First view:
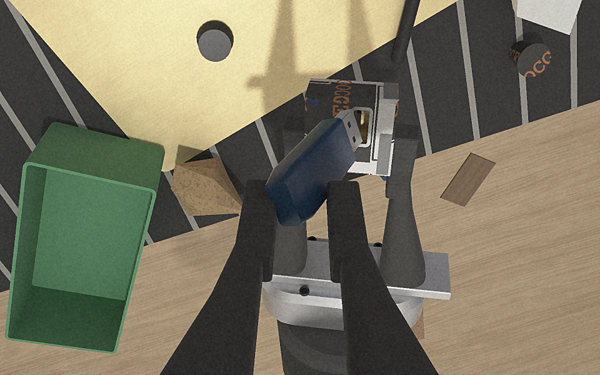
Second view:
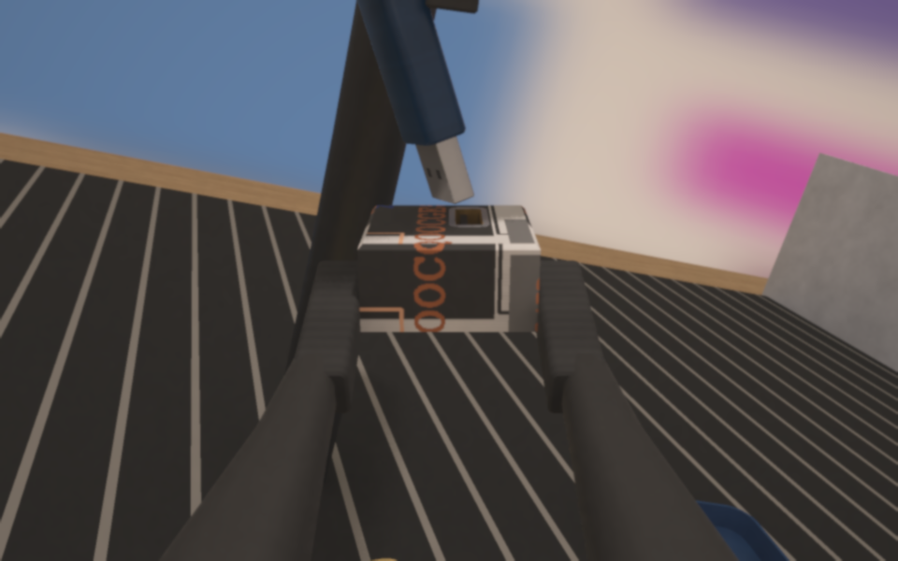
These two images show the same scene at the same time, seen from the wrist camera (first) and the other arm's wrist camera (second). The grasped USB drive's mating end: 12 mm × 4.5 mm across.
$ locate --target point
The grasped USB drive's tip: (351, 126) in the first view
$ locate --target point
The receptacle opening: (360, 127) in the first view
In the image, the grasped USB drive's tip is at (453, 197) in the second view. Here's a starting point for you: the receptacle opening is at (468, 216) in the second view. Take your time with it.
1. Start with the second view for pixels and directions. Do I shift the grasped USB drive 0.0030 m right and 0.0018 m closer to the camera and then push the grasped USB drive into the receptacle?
No. Swing the grasped USB drive's rear end 17.2 deg right, pivoting on its tip. Twist it 22.4 deg clockwise, as seen from its rear end. Then make that move, and push it straight in.
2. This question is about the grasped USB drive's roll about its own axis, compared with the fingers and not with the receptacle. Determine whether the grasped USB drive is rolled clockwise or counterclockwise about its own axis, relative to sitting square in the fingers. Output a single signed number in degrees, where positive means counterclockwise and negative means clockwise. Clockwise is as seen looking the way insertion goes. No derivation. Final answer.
22.3
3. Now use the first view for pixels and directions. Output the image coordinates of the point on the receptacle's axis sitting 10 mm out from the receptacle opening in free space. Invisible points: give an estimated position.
(359, 140)
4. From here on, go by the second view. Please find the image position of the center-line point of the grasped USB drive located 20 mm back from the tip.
(421, 96)
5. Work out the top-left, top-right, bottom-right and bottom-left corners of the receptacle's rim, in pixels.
(454, 208), (480, 208), (483, 225), (455, 225)
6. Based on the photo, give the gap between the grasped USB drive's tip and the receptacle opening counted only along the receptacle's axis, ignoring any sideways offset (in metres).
0.0034
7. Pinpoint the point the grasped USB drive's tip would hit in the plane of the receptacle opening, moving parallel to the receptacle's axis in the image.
(453, 214)
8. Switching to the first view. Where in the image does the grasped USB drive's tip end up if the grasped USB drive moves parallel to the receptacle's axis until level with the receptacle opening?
(352, 121)
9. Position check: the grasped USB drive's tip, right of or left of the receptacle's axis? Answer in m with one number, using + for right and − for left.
-0.0031
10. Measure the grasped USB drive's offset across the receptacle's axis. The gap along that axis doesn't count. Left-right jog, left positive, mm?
-3.1 mm
